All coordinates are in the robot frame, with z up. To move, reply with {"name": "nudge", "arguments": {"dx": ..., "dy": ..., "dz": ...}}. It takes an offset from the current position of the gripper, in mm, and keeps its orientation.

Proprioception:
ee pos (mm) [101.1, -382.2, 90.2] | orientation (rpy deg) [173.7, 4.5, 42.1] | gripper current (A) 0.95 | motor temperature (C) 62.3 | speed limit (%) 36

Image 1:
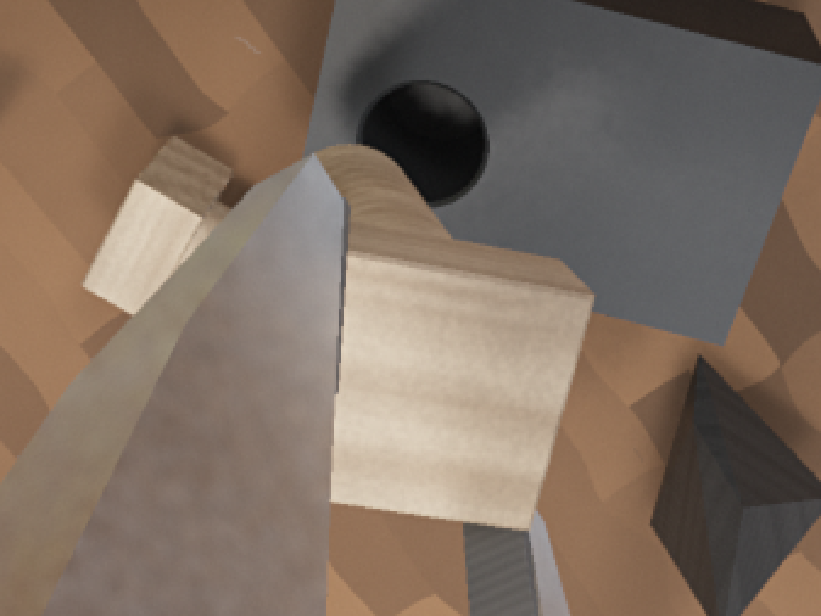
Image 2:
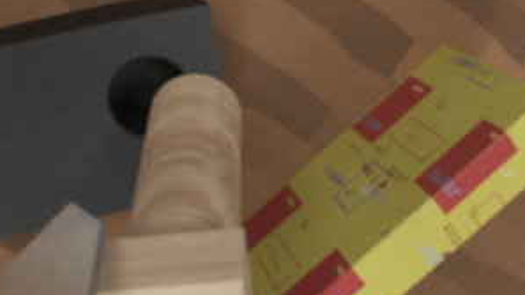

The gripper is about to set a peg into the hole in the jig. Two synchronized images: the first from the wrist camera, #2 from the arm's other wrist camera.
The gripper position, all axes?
[101.1, -382.2, 90.2]
